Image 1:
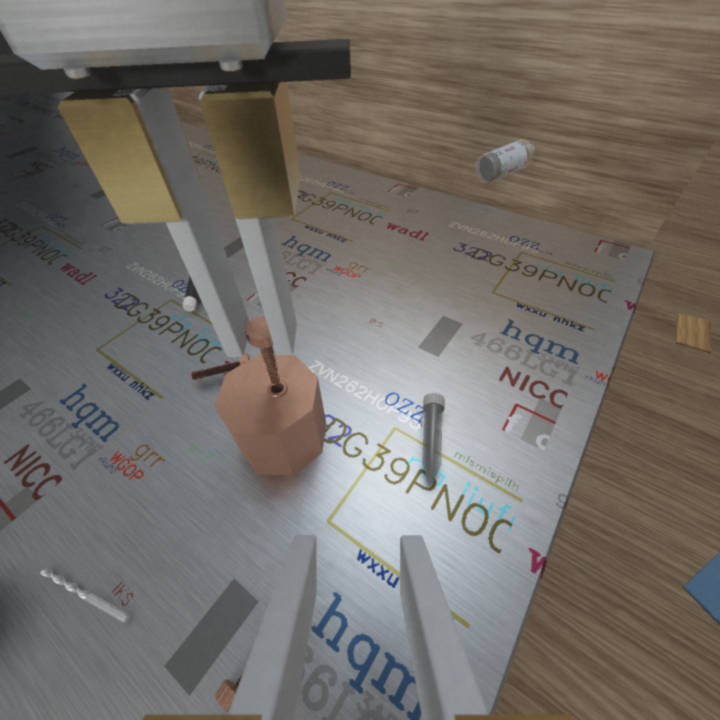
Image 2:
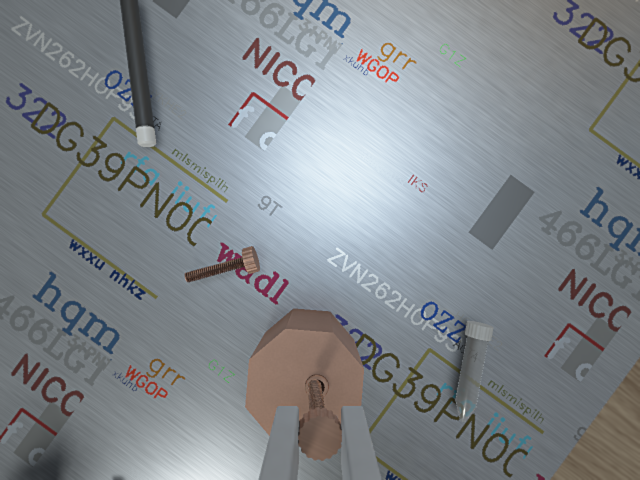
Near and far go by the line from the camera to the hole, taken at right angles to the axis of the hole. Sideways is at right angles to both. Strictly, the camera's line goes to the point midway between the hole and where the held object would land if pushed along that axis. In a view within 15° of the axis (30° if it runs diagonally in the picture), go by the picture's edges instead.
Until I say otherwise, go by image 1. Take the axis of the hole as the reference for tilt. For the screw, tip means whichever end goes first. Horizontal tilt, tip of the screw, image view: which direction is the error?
Left
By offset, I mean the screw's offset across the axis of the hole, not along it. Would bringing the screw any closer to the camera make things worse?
No
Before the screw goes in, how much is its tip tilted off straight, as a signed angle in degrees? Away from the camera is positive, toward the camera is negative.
+2°
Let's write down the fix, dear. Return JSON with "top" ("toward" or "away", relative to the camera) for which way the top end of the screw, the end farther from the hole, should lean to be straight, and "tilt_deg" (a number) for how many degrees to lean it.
{"top": "away", "tilt_deg": 2}
